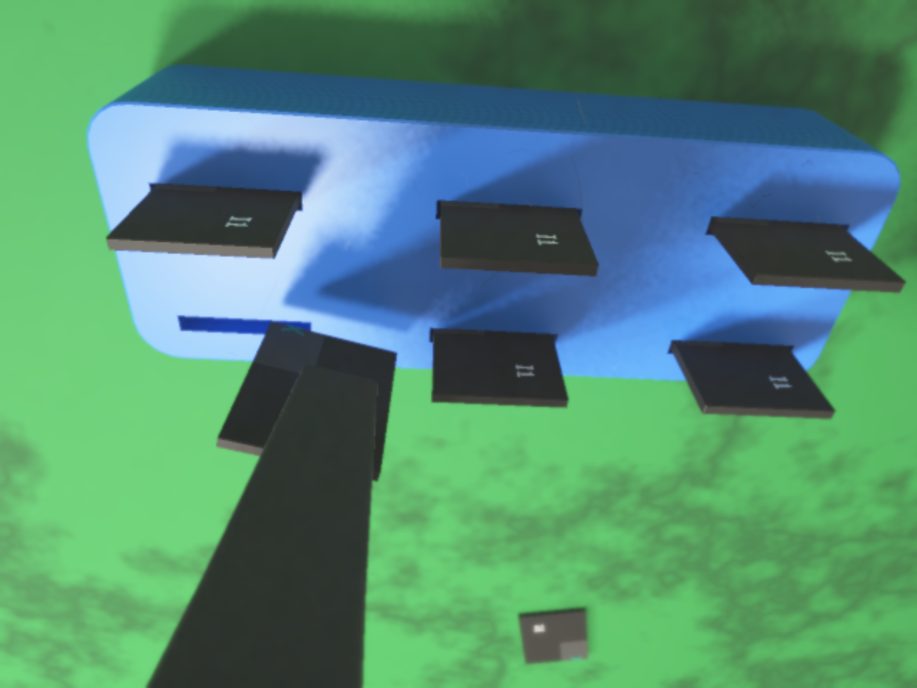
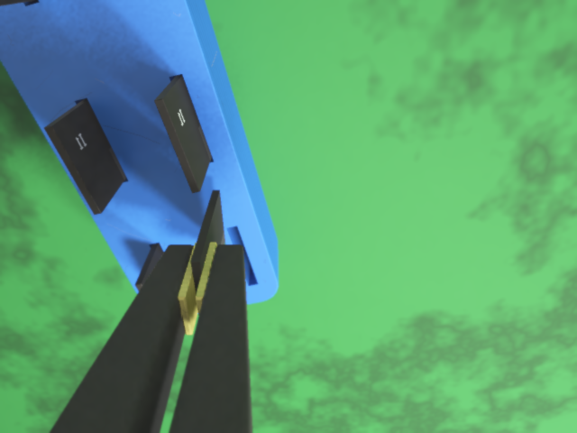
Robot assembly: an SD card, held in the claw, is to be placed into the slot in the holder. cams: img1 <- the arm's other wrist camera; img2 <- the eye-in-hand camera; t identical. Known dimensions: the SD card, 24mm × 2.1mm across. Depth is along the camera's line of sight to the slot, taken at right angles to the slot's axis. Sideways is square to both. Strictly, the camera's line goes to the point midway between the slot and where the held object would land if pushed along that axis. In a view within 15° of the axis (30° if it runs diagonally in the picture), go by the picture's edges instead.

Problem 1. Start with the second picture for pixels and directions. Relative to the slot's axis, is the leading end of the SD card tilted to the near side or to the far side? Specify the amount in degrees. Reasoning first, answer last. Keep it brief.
If it were straight, the SD card would be seen about 34° from end-on
It's seen about 36° from end-on
Its rear end leans 36 - 34 = 2° to the far side, so its leading end points to the near side
So: 2° to the near side
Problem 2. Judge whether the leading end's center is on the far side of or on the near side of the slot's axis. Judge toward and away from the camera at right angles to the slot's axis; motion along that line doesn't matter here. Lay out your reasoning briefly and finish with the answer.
The second picture: leading end at [220, 224], slot at [243, 257]
The first picture: leading end at [334, 340], slot at [245, 326]
Let g be the gap along the axis, d the offset away from the second picture's camera, and s the offset to the right in the second picture
s ≈ -8.9 mm
In the second picture it looks -9.3 mm out along the axis: 0.62 g + 0.78 d + 0.04 s = -9.3
In the first picture it looks 15.6 mm across the axis (right is positive): -1.0 d + 0.01 s = 15.6
Solving: g = 5.3 mm, d = -15.7 mm
So: near side
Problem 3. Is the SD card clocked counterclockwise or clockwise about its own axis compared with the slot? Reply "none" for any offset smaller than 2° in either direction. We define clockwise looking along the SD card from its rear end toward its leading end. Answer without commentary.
clockwise
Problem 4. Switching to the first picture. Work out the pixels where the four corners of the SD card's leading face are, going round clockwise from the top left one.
[271, 320], [397, 351], [395, 360], [269, 329]
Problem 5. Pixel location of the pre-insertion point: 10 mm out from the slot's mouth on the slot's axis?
[231, 357]
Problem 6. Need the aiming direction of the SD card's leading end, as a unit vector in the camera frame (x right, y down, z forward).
[0.00, -0.56, 0.83]
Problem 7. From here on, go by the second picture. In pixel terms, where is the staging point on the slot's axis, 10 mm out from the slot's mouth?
[240, 276]
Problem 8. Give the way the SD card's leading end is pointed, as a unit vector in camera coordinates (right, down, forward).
[0.00, -0.56, 0.83]
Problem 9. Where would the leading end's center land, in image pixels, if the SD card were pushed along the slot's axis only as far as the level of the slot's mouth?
[222, 214]
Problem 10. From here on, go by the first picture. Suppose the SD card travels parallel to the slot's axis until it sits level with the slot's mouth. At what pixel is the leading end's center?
[338, 324]
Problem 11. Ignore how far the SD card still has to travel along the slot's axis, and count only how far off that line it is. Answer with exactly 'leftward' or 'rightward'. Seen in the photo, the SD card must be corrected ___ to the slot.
leftward
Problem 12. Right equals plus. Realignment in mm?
-16.4 mm
